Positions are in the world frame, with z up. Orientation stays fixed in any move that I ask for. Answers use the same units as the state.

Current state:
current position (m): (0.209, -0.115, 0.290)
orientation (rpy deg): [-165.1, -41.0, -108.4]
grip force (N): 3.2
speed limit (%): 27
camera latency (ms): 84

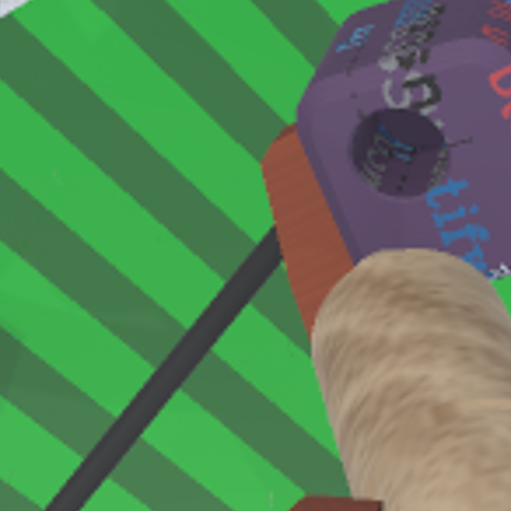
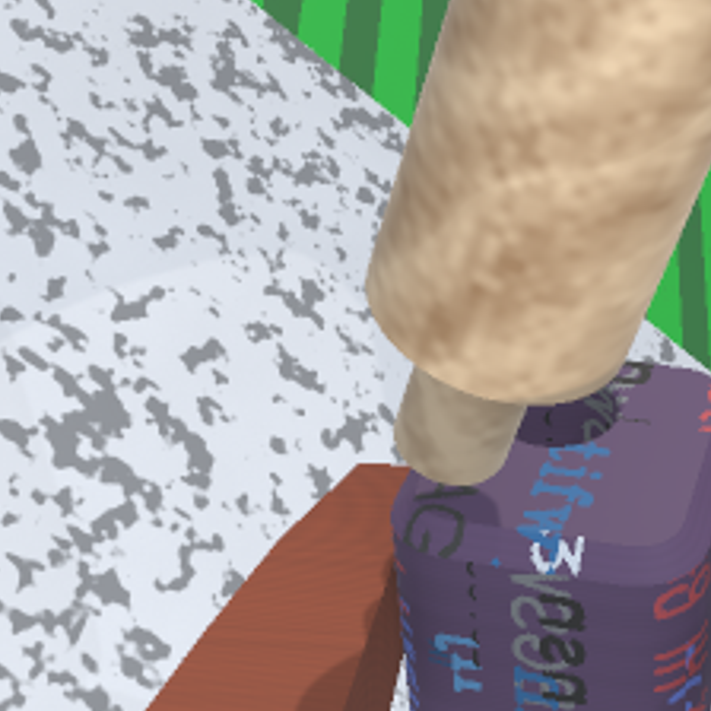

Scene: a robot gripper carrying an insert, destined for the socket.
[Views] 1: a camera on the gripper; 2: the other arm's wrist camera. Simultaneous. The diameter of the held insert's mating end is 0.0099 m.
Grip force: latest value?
3.2 N
